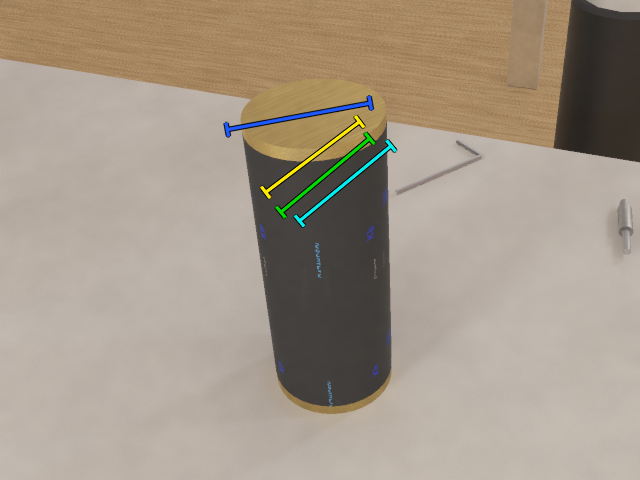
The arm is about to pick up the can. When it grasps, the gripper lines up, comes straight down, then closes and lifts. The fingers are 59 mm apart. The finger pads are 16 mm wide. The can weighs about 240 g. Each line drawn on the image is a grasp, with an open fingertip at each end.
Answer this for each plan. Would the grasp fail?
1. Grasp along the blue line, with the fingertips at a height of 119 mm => Yes.
